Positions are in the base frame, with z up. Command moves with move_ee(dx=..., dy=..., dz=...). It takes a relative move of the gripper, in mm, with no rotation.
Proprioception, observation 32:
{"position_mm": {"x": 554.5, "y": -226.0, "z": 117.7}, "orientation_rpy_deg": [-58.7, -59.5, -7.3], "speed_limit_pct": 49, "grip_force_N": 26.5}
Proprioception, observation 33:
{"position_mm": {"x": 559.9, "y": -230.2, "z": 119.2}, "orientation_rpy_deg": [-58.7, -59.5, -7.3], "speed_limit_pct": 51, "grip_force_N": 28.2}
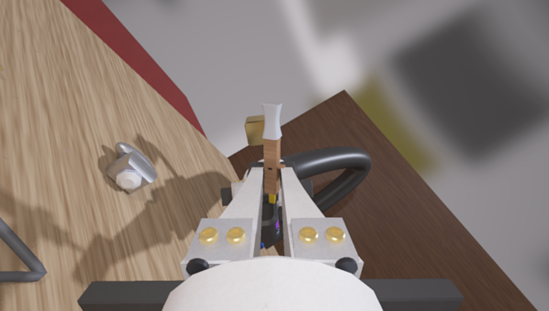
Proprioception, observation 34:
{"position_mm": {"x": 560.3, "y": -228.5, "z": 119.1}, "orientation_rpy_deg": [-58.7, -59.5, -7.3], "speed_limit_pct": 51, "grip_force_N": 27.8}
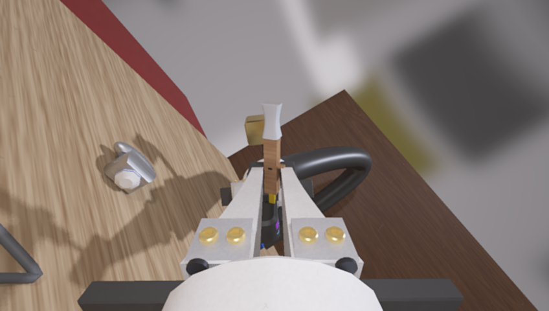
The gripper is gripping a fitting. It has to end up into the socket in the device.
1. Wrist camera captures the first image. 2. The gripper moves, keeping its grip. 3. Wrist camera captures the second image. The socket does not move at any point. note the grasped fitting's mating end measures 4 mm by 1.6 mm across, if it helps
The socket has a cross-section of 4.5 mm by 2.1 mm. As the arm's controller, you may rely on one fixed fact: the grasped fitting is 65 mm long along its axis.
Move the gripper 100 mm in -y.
move_ee(dx=0.0, dy=-100.0, dz=0.0)
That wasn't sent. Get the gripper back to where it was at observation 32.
move_ee(dx=-5.8, dy=2.5, dz=-1.4)
